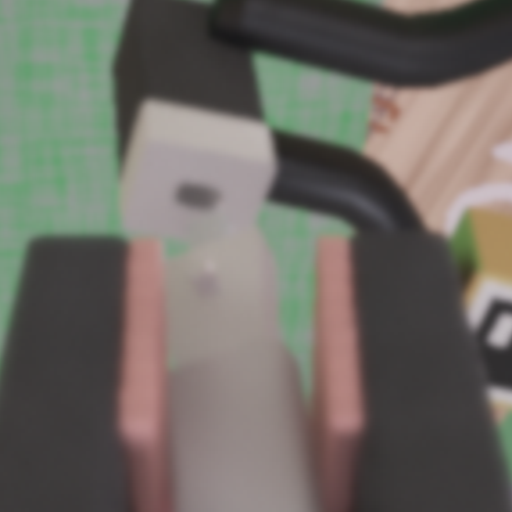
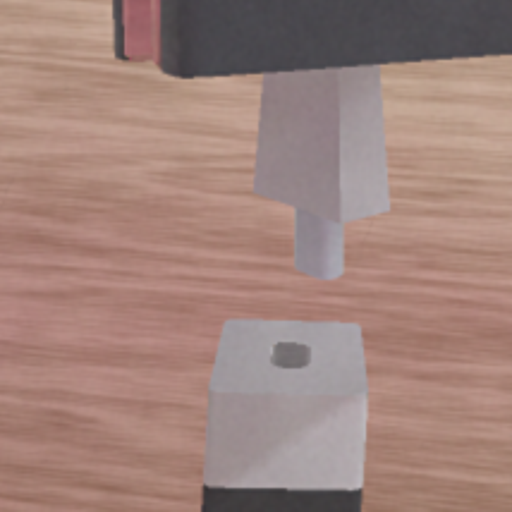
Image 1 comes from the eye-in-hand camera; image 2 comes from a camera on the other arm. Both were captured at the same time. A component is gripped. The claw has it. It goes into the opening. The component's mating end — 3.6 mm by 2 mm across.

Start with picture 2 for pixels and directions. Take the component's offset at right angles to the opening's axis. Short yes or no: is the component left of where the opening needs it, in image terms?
No

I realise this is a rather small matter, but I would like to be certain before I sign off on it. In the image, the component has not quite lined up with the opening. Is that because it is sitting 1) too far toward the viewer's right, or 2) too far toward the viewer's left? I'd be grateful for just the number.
1

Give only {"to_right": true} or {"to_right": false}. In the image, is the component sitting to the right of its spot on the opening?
{"to_right": true}

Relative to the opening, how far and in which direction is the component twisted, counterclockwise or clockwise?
It's twisted 39° counterclockwise.

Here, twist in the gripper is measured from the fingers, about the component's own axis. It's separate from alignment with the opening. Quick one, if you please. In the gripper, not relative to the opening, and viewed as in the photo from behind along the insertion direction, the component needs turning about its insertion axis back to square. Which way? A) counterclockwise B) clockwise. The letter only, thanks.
B

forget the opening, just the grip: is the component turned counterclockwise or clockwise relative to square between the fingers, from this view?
counterclockwise

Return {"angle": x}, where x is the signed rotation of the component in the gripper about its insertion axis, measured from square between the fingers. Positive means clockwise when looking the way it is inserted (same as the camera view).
{"angle": -21}

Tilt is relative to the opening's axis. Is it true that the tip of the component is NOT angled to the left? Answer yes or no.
yes

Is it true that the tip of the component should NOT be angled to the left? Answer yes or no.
no
